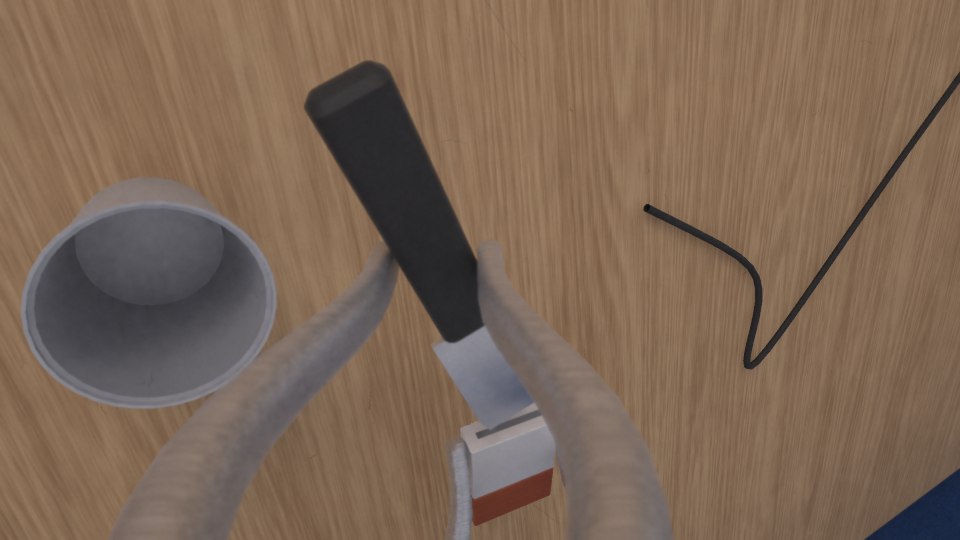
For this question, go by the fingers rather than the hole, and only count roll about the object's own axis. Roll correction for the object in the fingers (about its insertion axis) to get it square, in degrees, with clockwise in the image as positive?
26°

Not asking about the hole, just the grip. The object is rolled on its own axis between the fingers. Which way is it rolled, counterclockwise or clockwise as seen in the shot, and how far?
Counterclockwise, 26°

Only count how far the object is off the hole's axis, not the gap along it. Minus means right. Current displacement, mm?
-3 mm

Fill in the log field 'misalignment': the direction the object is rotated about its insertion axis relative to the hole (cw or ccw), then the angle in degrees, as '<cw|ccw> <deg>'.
ccw 3

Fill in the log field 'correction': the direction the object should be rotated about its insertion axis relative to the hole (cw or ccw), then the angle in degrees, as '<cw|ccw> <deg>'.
cw 3

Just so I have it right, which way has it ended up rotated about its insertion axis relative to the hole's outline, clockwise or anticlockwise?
Anticlockwise

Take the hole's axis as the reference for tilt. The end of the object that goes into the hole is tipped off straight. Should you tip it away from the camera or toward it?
toward

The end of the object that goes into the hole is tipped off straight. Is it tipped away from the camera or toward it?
away

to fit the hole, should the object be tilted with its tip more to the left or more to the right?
left

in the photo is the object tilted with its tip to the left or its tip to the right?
right

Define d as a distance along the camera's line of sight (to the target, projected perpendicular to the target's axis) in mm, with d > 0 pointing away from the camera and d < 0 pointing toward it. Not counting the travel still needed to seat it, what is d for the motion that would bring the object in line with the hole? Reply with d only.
5
